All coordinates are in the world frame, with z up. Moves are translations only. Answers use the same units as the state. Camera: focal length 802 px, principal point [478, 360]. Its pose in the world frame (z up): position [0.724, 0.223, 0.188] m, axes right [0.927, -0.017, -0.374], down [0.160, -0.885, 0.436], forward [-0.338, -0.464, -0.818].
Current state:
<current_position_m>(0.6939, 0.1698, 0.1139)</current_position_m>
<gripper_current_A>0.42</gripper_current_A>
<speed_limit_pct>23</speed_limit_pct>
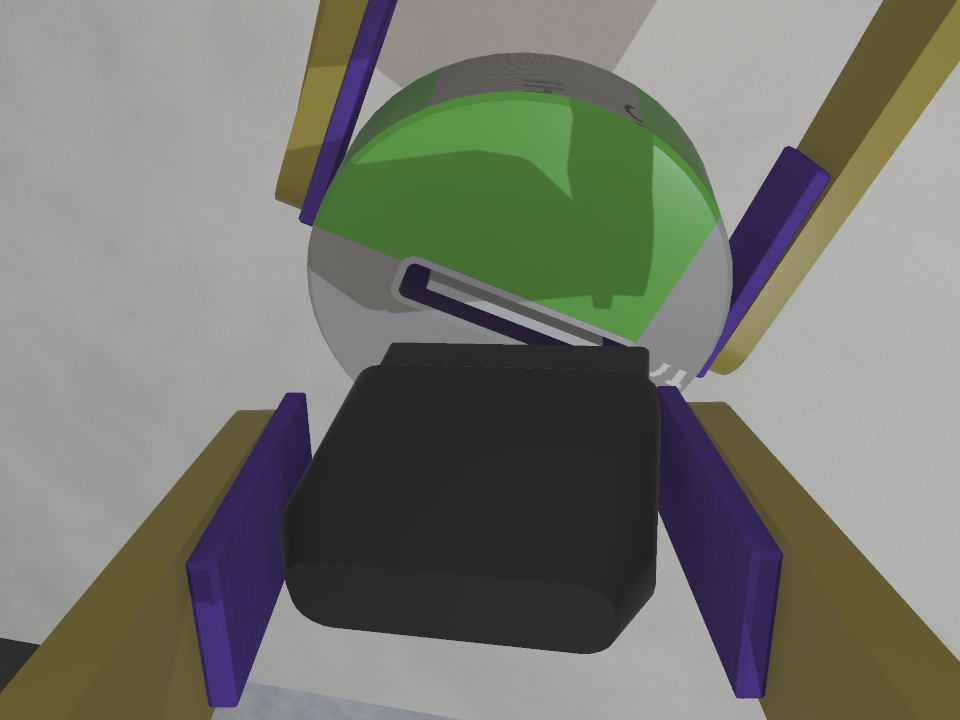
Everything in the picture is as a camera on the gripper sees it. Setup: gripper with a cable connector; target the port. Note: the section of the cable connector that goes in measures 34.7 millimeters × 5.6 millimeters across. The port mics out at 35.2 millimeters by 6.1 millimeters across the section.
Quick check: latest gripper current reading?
0.42 A

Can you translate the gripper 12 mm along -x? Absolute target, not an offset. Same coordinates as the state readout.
(0.6819, 0.1698, 0.1139)

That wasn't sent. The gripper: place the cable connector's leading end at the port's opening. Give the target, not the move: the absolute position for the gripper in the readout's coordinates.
(0.6897, 0.1699, 0.1023)
